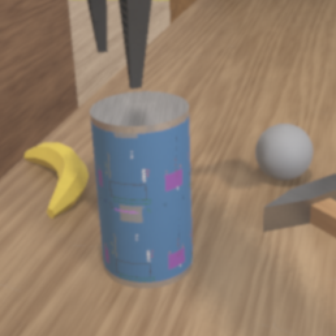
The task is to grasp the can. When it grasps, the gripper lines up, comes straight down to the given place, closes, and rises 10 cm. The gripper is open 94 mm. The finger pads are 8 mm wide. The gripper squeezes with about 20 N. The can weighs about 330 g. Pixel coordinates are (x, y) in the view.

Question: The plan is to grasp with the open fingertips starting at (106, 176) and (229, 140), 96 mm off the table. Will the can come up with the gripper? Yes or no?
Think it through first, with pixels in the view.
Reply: Way in: clear.
The fingers overlap it by 26 mm from their tips.
They meet a corner or a slope.
That's too steep for friction to hold.
Answer: No
